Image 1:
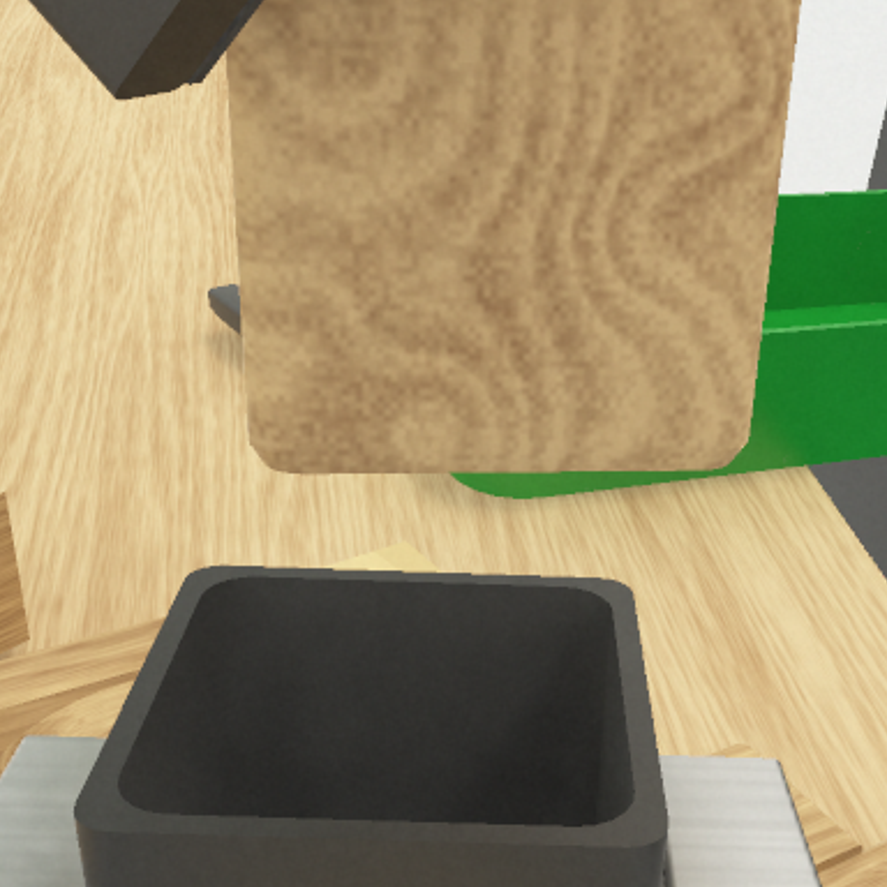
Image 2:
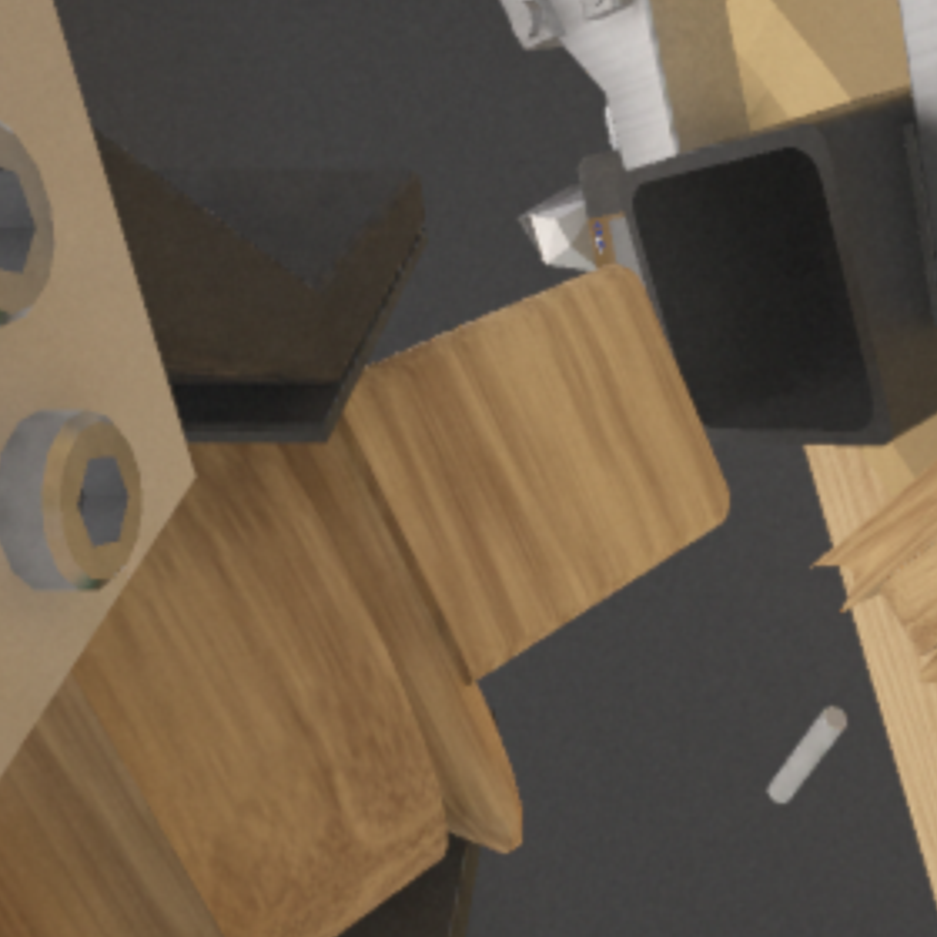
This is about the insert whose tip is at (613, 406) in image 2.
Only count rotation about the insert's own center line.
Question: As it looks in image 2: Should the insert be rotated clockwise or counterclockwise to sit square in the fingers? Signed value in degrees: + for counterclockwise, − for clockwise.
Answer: -30
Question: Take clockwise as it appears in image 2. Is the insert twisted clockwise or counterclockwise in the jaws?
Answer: Counterclockwise
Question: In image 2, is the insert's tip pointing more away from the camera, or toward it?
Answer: Away
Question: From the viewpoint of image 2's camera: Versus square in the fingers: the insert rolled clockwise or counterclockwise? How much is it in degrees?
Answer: Counterclockwise, 30°
